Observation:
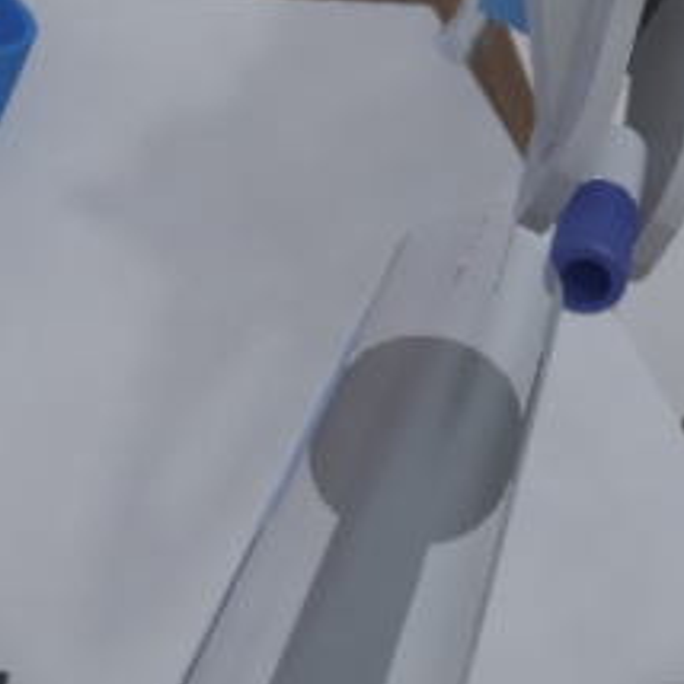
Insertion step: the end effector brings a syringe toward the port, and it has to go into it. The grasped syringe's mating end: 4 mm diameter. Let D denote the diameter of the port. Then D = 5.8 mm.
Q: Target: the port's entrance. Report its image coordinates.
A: [584, 281]

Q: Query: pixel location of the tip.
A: [501, 214]

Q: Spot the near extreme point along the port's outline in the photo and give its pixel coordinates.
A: [590, 259]

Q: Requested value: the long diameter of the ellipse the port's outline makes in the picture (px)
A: 54

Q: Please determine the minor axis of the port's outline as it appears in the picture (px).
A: 45

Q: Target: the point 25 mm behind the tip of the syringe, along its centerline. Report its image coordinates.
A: [450, 352]

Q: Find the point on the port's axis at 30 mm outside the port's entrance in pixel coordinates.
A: [545, 471]

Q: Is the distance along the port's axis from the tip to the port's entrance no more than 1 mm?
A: no

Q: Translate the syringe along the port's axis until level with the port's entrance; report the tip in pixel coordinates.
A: [509, 189]

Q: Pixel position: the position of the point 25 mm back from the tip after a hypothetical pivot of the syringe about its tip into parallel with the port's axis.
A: [452, 366]

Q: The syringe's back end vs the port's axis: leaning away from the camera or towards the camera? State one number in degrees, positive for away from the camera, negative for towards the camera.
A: -3

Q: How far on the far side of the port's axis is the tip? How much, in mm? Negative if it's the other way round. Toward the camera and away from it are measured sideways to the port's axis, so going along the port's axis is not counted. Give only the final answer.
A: -9.1

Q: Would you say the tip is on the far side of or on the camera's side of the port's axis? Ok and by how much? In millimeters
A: 9.1 mm to the camera's side

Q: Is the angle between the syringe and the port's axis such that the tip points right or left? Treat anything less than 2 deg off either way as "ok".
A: ok
